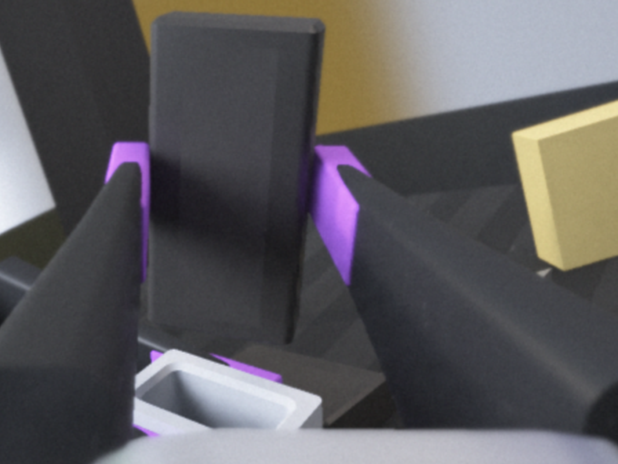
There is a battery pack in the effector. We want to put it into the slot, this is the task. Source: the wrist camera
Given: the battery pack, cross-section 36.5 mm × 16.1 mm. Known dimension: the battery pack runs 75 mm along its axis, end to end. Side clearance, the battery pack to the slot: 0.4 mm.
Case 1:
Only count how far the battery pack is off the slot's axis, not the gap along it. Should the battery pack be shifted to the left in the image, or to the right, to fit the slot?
It should be shifted to the left.
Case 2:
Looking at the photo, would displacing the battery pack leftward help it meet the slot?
Yes
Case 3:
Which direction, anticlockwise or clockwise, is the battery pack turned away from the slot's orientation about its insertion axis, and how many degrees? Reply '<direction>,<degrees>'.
anticlockwise,21
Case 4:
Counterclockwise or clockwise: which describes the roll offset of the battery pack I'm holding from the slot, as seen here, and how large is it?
Counterclockwise, 21°.
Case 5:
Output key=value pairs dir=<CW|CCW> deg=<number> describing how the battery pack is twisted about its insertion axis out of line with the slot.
dir=CCW deg=21
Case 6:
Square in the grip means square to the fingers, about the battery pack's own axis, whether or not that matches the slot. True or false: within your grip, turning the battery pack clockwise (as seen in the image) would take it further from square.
True
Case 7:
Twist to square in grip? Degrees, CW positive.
-17°
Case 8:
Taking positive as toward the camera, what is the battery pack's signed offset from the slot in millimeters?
-5.8 mm
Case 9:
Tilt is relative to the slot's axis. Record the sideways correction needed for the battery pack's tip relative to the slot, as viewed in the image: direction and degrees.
Right, 7°
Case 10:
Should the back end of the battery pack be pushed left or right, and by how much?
Left, 7°
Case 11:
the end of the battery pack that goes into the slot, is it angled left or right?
left
